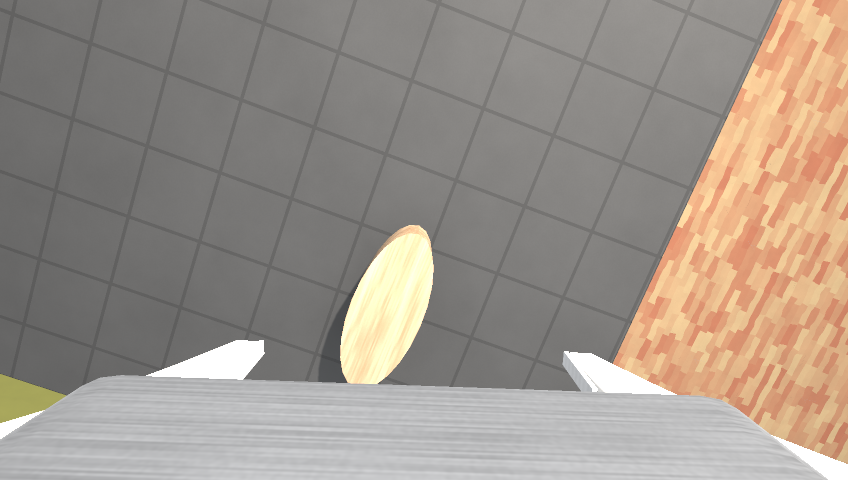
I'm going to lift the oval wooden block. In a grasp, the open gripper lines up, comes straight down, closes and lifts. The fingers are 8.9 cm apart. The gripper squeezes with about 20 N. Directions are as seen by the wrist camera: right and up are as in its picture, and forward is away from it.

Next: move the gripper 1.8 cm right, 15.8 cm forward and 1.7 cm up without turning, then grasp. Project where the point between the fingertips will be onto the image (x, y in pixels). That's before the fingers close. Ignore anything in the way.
(447, 264)

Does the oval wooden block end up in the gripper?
No.

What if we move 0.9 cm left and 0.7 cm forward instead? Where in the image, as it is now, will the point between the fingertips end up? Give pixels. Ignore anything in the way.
(387, 346)

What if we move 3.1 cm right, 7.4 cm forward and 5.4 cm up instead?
(485, 196)
